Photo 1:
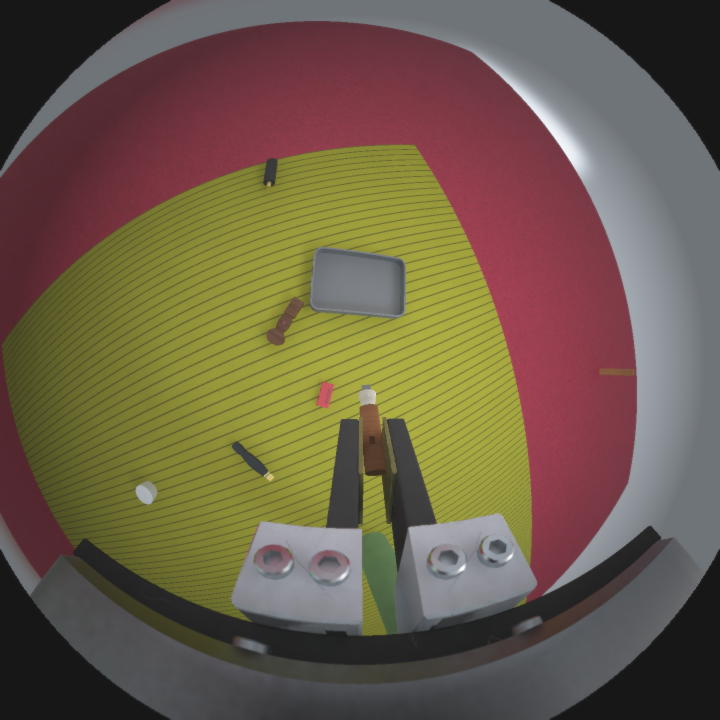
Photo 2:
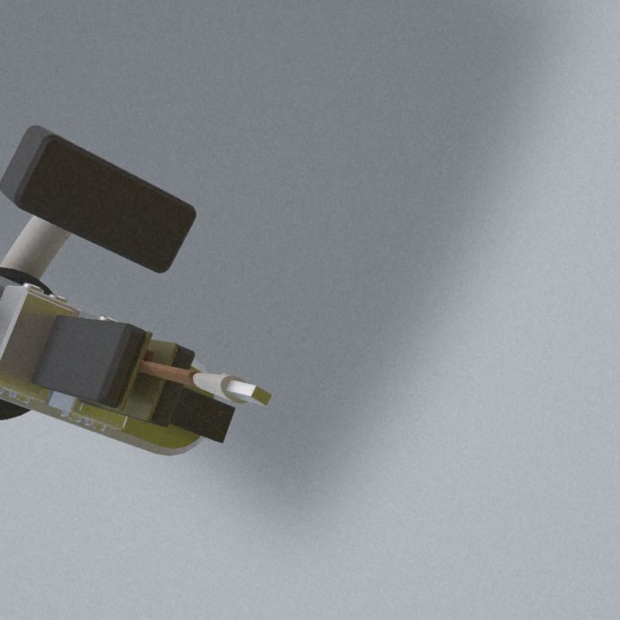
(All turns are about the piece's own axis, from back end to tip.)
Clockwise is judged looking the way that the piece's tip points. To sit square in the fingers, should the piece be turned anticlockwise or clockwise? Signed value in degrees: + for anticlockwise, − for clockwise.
-6.8
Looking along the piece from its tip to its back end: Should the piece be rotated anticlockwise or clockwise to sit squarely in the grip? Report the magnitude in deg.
anticlockwise, 6.8 deg
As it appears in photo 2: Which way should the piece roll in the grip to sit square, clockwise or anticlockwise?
anticlockwise
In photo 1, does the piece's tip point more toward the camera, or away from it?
away
